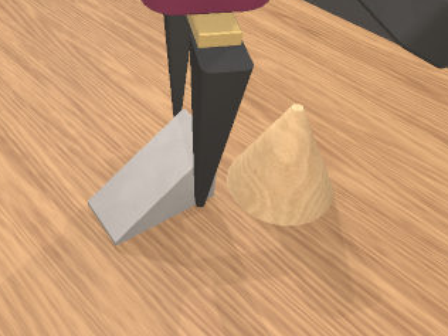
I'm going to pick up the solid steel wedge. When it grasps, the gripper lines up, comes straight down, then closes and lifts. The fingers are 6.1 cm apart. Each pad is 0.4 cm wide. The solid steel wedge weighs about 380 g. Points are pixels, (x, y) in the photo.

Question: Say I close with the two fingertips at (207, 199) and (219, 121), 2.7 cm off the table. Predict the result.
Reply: It slips out as the fingers close.
